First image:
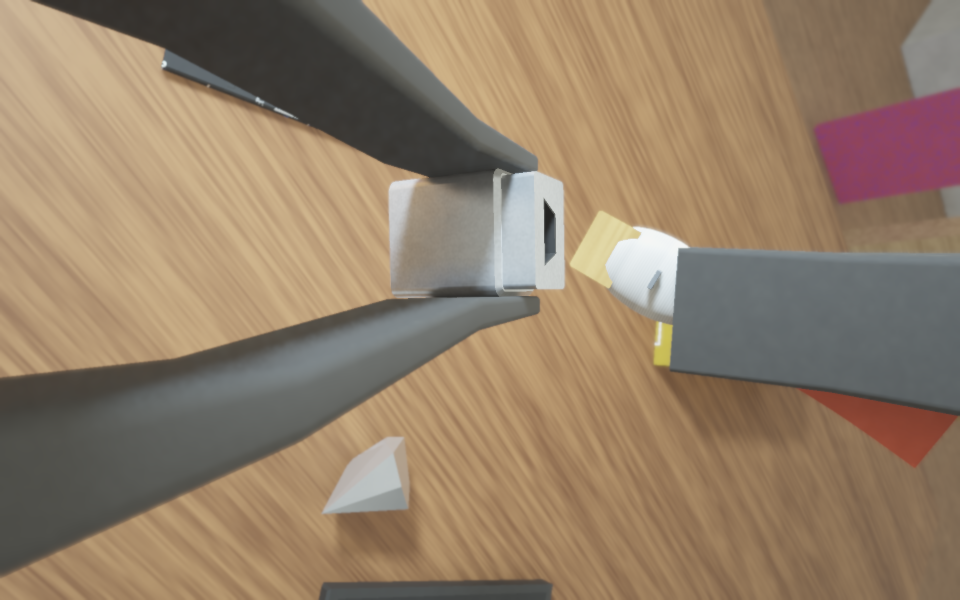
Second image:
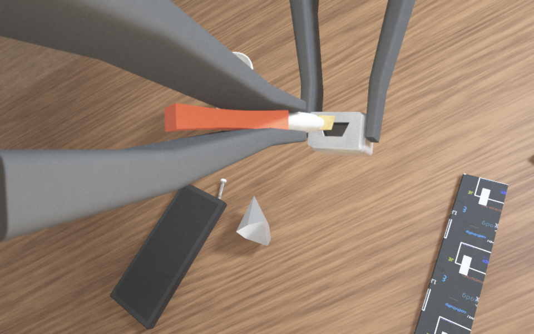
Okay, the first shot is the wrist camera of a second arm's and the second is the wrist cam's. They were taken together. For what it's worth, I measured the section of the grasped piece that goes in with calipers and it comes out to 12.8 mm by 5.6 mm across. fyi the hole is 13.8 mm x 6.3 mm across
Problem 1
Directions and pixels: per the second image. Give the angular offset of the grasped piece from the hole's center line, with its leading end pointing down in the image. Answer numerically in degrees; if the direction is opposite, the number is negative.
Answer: -4

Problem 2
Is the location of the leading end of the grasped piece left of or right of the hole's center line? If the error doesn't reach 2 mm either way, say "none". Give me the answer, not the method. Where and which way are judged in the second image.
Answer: none

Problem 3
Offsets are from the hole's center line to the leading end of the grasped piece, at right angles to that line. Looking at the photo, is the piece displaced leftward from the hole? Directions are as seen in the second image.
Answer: Yes

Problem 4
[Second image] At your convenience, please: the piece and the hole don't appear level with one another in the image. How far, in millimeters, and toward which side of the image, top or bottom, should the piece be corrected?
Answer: Toward the bottom, 1.2 mm
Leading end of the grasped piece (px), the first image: (587, 237)
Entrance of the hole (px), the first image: (550, 232)
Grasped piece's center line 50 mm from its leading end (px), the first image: (822, 370)
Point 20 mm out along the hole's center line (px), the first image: (643, 226)
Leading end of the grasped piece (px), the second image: (325, 123)
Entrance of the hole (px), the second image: (333, 129)
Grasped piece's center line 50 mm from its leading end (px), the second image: (223, 120)
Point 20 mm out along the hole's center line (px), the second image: (322, 121)
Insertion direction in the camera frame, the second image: [0.42, 0.05, 0.91]
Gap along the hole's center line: 8.7 mm
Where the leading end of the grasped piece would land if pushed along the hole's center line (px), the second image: (330, 127)
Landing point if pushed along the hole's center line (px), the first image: (548, 240)

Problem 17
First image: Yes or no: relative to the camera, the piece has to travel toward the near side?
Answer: No

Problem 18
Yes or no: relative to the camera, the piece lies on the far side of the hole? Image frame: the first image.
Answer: No
